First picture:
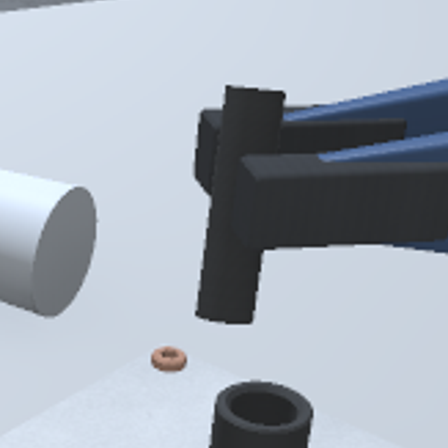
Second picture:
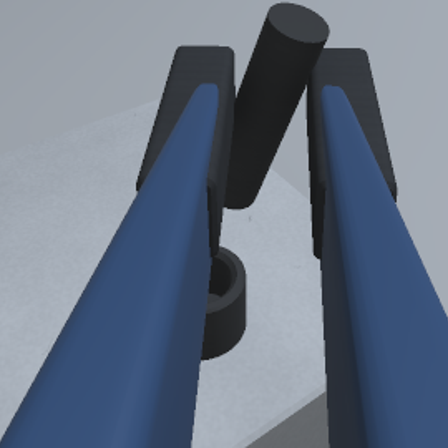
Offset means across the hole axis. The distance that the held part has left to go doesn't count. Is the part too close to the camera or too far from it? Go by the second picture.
Too far
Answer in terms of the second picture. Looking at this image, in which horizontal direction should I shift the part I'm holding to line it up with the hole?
To the left.
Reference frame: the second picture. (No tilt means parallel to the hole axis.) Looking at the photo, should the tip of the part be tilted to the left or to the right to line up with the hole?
To the right.
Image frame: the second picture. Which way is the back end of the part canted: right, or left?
It's canted right.
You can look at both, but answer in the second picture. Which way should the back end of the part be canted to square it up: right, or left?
It should be canted left.
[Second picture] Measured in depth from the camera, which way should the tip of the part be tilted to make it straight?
Toward the camera
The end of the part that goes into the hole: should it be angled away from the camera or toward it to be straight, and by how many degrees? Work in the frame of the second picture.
Toward the camera, 10°
